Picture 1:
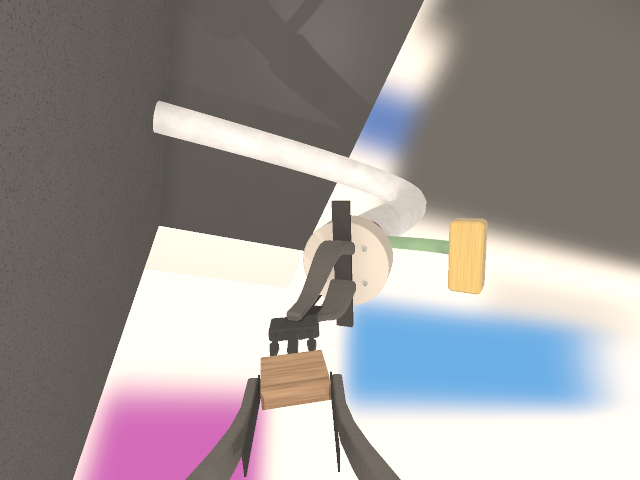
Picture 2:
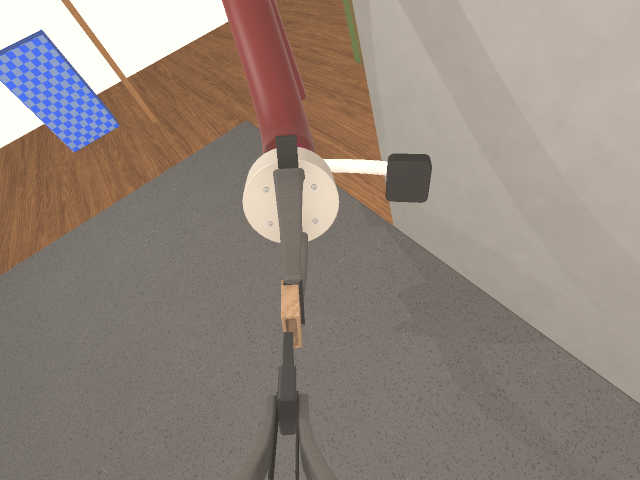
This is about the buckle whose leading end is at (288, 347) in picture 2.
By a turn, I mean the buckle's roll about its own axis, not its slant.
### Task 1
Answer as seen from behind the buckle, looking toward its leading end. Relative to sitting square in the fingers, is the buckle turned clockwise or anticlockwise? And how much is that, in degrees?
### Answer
clockwise, 2°
